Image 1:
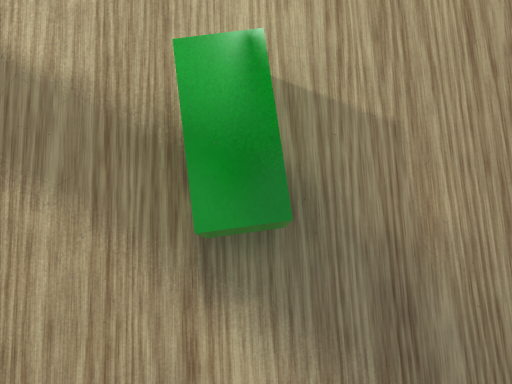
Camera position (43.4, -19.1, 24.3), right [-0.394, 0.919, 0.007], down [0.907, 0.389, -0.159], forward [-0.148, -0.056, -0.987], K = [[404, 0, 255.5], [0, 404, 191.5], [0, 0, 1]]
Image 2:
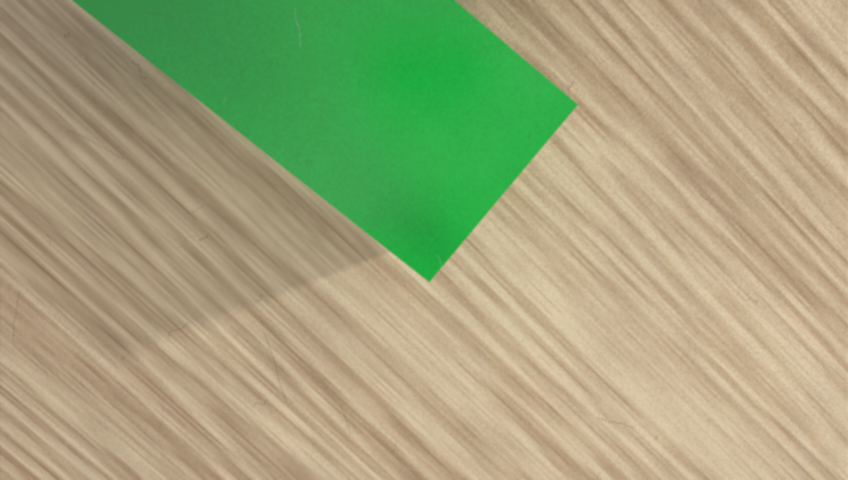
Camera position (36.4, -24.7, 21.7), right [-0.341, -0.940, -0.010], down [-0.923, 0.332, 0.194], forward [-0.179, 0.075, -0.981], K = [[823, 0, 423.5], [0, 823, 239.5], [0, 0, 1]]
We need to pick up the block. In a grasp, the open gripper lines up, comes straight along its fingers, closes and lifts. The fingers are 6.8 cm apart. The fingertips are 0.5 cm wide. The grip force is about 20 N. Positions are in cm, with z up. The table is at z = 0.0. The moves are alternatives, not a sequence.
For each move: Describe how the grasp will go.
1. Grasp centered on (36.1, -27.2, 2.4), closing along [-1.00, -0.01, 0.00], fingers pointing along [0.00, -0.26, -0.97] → It slips out as the fingers close.
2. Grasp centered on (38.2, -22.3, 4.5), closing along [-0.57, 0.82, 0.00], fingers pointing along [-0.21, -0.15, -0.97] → It's held firmly, and lifts cleanly.
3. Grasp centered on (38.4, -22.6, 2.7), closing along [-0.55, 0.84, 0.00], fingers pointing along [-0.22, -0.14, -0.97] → It's held firmly, and lifts cleanly.
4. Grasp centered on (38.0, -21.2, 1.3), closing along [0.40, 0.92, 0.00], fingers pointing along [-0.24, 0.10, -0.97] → A finger hits the block on the way in.
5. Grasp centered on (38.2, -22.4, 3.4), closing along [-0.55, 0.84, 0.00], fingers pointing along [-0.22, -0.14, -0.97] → It's held firmly, and lifts cleanly.
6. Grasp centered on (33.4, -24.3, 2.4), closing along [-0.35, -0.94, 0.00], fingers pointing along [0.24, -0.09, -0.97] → It slips out as the fingers close.
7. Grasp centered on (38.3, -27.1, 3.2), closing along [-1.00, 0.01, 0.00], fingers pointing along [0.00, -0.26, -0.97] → A finger hits the block on the way in.
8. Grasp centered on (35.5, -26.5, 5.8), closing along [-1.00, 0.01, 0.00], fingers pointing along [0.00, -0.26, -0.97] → The fingers miss it, and close on air.
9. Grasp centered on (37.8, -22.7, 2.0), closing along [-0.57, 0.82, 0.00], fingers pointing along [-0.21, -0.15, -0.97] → It's held firmly, and lifts cleanly.
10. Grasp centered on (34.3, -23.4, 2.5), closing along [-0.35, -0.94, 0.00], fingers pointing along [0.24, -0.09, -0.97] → It slips out as the fingers close.
